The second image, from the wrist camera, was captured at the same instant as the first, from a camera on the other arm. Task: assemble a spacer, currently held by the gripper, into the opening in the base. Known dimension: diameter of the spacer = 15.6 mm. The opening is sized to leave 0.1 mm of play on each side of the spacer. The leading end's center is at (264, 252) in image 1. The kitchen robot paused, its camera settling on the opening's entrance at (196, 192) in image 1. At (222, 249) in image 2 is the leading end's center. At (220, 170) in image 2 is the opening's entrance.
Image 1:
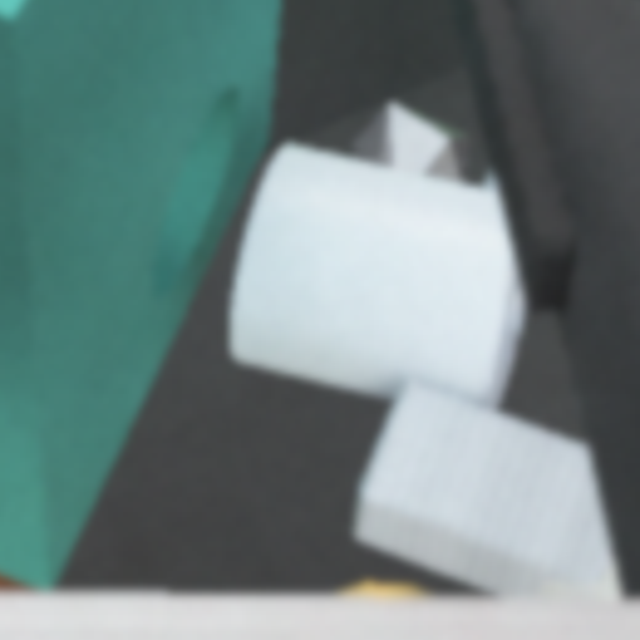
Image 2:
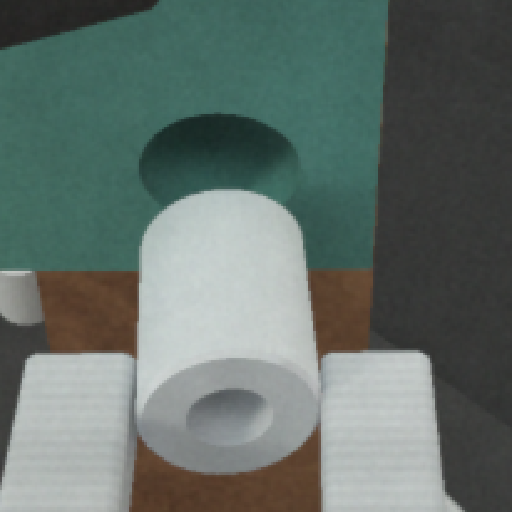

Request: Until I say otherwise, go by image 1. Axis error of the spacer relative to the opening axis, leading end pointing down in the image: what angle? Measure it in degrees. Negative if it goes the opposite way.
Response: 7
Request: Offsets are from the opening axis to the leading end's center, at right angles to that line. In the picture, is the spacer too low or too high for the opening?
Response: It's too low in the picture.
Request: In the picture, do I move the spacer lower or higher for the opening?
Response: Move it higher in the picture.
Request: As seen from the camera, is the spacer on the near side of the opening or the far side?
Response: far
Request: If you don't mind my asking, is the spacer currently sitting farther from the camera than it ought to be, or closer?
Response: farther
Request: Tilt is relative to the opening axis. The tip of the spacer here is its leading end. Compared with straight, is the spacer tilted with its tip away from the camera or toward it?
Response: It's tilted with its tip away from the camera.
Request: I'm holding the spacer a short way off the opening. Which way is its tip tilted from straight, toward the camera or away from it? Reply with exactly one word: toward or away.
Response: away
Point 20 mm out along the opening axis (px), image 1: (468, 293)
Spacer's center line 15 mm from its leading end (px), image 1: (471, 302)
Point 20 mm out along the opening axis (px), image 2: (208, 358)
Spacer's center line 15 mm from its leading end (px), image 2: (228, 385)
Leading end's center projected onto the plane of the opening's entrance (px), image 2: (224, 206)
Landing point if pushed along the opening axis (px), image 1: (196, 226)
